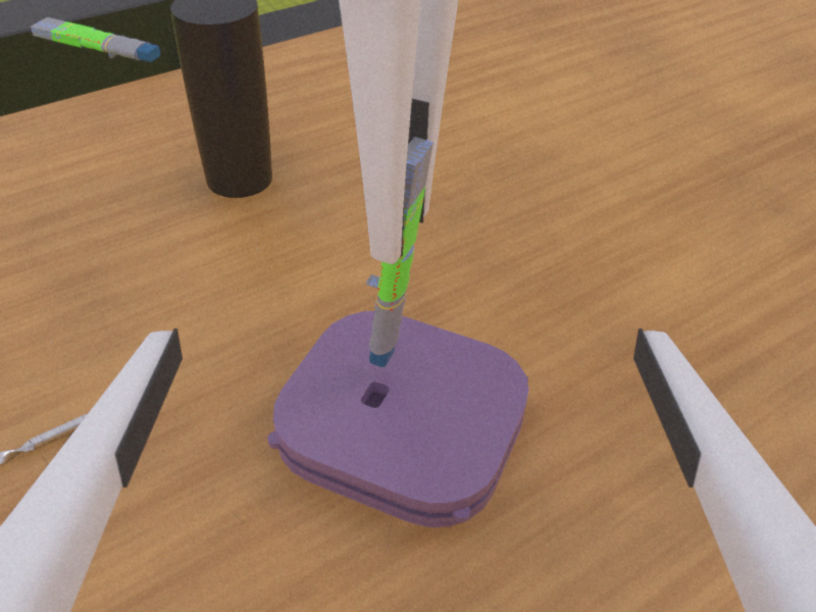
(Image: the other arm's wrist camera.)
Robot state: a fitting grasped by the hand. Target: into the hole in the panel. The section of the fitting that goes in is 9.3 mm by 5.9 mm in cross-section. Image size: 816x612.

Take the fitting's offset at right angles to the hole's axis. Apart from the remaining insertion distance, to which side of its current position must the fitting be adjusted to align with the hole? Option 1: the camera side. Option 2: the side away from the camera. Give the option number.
1
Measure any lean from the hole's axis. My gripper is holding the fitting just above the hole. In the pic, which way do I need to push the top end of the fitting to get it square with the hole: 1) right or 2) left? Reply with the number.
2
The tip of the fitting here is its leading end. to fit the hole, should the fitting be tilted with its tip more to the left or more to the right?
right
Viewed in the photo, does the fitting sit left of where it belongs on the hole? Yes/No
No
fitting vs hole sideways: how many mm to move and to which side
2.0 mm, left
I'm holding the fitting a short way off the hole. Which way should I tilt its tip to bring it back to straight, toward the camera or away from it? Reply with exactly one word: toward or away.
away
